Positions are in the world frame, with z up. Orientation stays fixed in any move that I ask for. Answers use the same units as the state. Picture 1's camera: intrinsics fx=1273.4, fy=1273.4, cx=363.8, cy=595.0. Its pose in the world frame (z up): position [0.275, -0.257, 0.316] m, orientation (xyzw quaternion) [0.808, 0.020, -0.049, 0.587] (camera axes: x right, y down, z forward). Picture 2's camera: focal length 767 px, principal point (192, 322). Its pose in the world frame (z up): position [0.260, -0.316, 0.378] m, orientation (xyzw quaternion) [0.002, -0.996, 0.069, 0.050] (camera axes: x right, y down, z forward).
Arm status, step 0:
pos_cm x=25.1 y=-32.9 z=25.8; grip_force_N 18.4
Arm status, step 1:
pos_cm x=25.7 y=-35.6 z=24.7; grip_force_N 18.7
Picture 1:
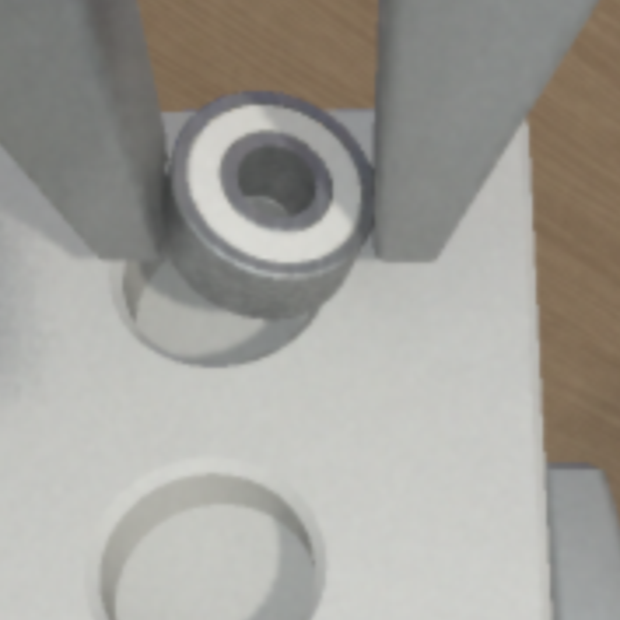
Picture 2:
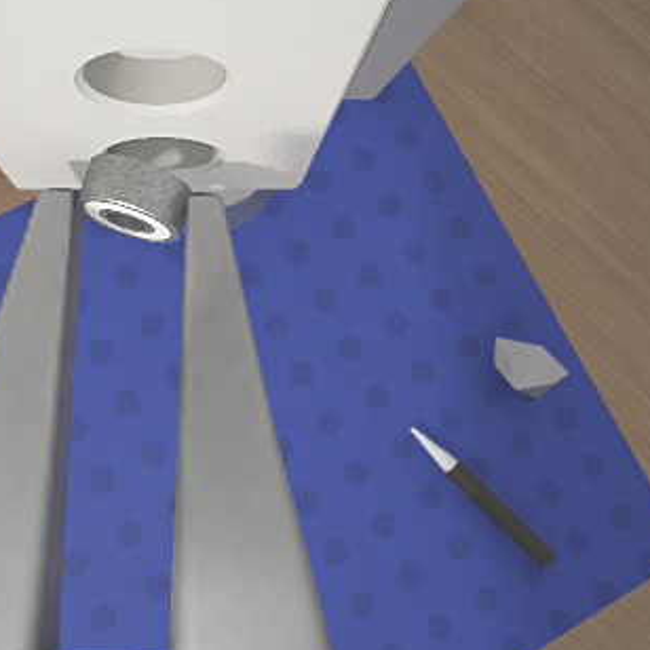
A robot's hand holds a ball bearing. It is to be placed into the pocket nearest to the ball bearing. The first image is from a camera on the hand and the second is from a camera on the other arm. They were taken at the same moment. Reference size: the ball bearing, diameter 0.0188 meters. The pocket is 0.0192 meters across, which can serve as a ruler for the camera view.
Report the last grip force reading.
18.7 N

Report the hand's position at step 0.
x=25.1 y=-32.9 z=25.8

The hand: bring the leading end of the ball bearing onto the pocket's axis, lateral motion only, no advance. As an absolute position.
x=25.3 y=-35.6 z=25.0

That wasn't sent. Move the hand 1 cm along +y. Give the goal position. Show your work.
Now at x=25.7 y=-35.6 z=24.7
Move by x=0.0 y=1.0 z=0.0
x: 25.7 + 0.0 = 25.7
y: -35.6 + 1.0 = -34.6
z: 24.7 + 0.0 = 24.7
Answer: x=25.7 y=-34.6 z=24.7
